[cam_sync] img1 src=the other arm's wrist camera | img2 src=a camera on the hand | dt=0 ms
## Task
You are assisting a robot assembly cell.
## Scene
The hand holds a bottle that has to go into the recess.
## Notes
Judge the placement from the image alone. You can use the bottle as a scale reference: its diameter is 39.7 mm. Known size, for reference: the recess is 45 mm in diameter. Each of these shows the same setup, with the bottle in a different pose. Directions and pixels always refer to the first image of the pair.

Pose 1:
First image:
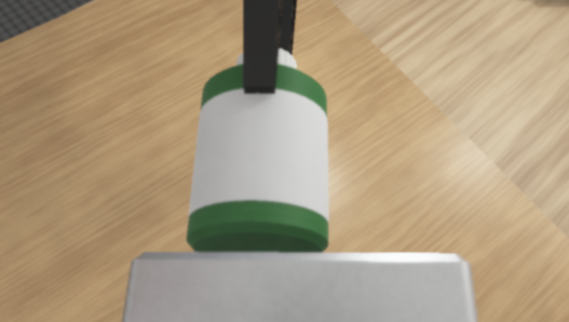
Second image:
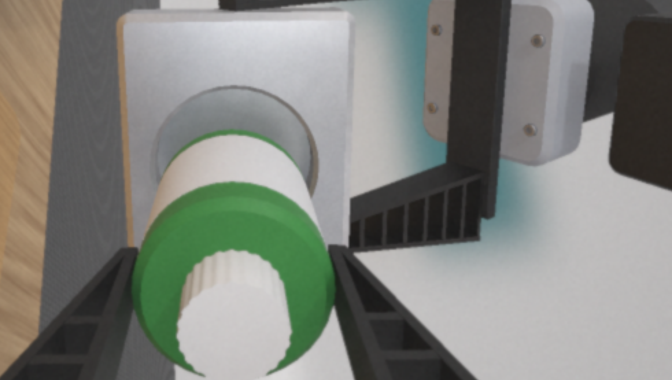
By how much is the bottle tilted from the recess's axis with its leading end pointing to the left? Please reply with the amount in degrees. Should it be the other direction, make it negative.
0
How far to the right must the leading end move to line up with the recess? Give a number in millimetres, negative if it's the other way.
5.3
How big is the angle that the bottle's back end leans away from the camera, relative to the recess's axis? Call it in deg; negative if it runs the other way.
0
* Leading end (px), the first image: (257, 251)
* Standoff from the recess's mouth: 8.8 mm

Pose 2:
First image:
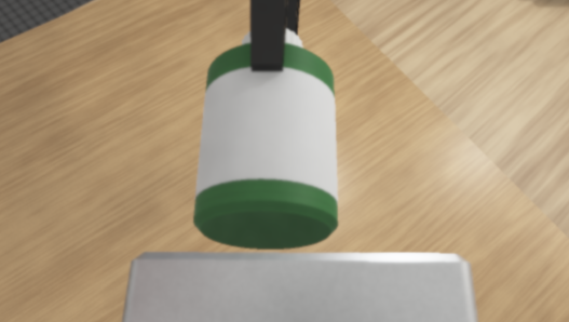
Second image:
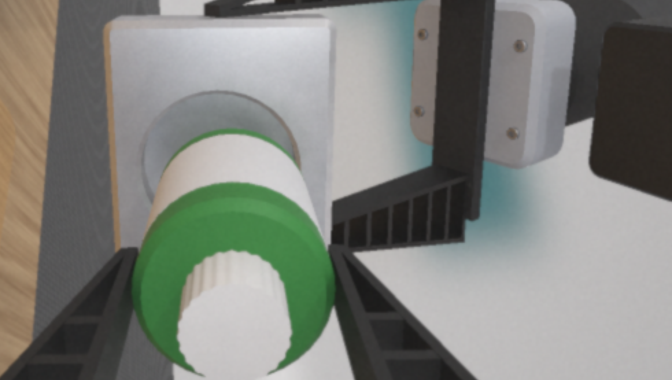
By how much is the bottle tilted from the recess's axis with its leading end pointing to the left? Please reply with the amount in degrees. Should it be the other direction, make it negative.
0
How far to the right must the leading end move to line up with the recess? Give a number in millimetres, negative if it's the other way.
3.2
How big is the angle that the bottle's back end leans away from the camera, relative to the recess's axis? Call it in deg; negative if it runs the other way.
0
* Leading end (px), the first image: (266, 232)
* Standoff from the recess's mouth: 12.8 mm

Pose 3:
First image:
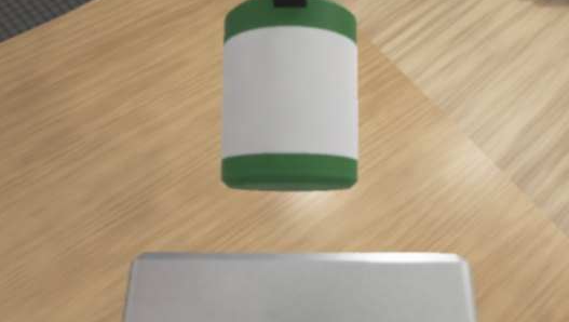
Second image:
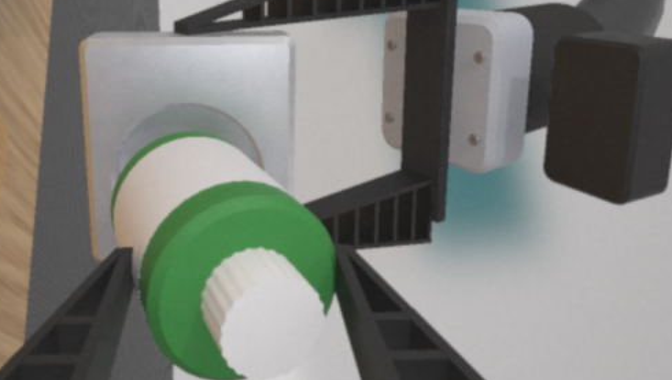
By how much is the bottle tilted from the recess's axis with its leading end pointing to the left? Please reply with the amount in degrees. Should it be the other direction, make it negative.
-1
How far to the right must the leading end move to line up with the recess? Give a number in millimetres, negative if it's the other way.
-3.2
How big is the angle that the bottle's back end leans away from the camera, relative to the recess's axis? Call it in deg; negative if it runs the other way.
-18
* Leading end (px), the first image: (289, 188)
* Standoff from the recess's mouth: 27.2 mm
